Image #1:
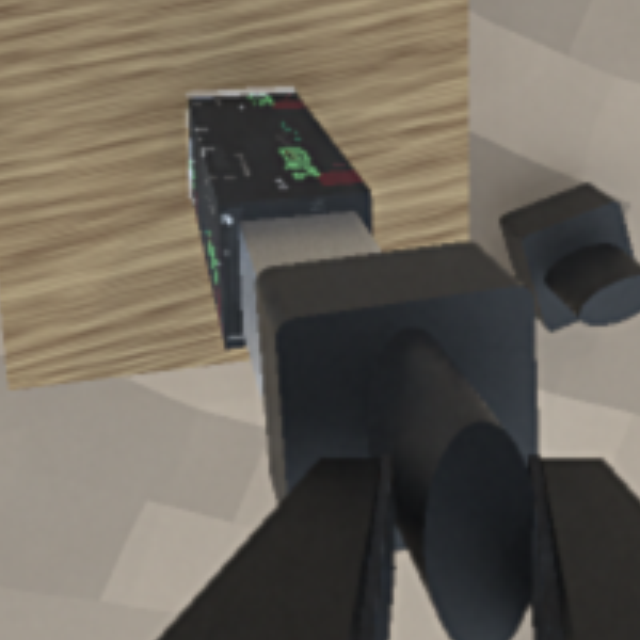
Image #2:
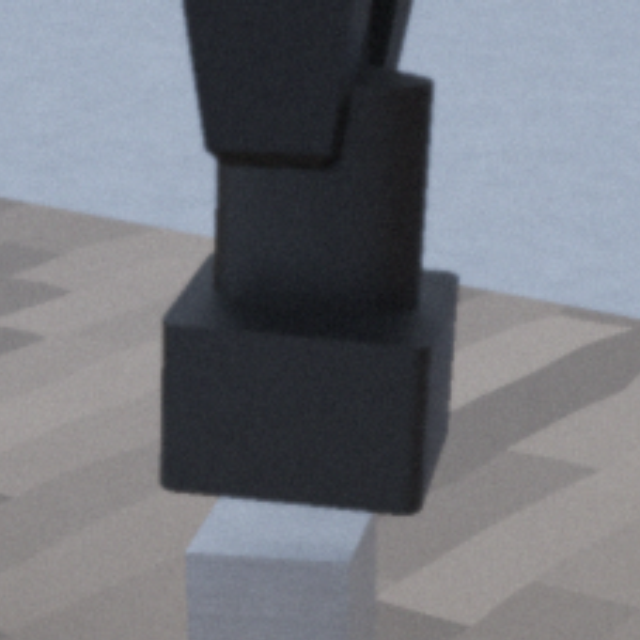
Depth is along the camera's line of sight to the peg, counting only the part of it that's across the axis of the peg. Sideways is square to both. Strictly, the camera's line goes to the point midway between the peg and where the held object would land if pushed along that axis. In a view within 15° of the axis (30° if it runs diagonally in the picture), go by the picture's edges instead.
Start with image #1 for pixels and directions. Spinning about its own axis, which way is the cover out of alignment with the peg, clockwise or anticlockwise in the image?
It's out anticlockwise.

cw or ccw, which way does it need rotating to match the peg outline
cw

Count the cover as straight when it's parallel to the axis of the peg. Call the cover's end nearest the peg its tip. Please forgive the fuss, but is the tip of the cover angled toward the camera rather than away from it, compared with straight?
No

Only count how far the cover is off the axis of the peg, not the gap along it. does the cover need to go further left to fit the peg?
yes

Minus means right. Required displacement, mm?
4.2 mm

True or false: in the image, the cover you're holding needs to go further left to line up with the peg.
True

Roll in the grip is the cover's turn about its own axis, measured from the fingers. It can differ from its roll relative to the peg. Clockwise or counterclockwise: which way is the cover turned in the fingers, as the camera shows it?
counterclockwise

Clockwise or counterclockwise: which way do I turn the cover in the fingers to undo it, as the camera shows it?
clockwise

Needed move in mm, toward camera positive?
-2.2 mm

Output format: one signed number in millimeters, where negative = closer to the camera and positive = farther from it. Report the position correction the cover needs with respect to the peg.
2.2

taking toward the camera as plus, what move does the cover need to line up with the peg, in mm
-2.2 mm
